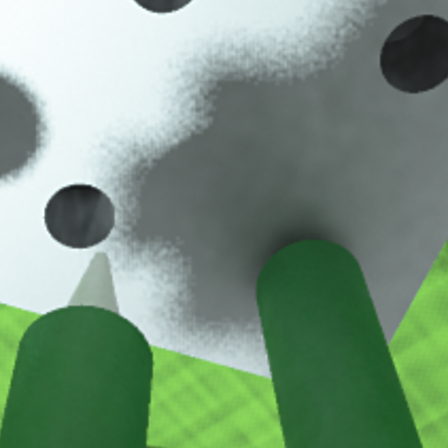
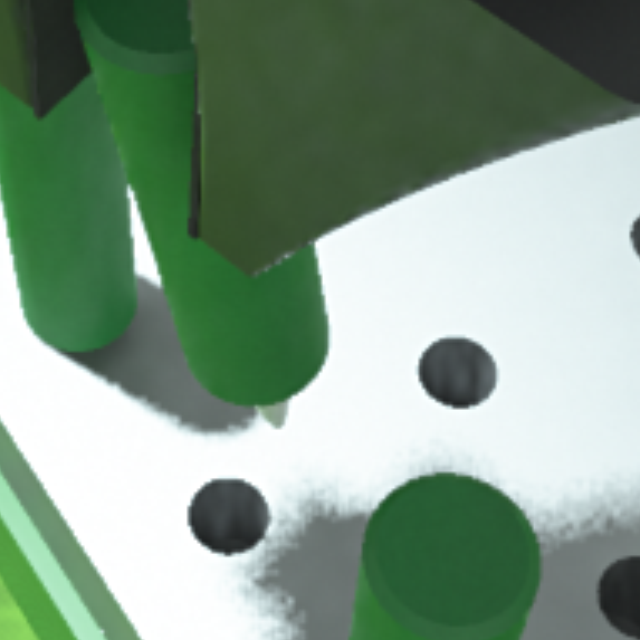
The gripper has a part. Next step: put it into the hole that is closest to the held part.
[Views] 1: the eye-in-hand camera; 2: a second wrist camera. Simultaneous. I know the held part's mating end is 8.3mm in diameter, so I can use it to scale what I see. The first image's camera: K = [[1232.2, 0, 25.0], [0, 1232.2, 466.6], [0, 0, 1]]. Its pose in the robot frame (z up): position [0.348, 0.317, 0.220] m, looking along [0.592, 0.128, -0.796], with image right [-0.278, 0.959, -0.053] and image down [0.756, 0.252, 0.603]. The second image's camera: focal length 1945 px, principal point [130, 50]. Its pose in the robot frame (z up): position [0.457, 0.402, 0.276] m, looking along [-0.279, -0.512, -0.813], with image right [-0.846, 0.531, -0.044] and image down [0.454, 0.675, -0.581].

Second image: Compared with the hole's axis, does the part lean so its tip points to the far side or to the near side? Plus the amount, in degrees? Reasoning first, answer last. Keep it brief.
If it were straight, the part would be seen about 25° from end-on
It's seen about 24° from end-on
Its back end leans 25 - 24 = 1° to the near side, so its tip points to the far side
So: 1 degree to the far side
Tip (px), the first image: [100, 257]
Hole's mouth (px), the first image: [79, 216]
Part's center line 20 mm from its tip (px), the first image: [83, 371]
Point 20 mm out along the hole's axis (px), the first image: [76, 297]
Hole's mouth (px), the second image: [228, 515]
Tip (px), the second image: [277, 421]
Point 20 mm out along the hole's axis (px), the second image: [227, 436]
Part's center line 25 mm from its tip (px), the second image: [248, 306]
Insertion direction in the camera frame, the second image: [0.04, 0.58, 0.81]
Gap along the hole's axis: 19.4 mm
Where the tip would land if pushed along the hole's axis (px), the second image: [274, 499]
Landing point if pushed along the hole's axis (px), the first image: [101, 182]
